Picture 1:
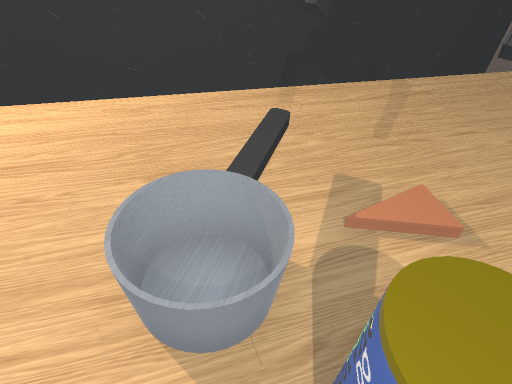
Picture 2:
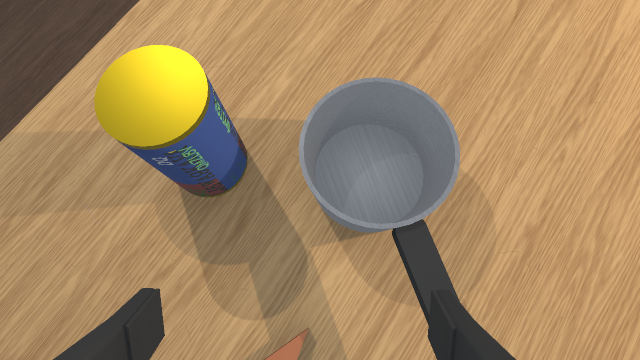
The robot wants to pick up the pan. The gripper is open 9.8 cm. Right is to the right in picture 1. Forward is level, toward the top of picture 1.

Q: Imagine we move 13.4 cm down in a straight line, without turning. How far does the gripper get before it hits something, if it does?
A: All the way
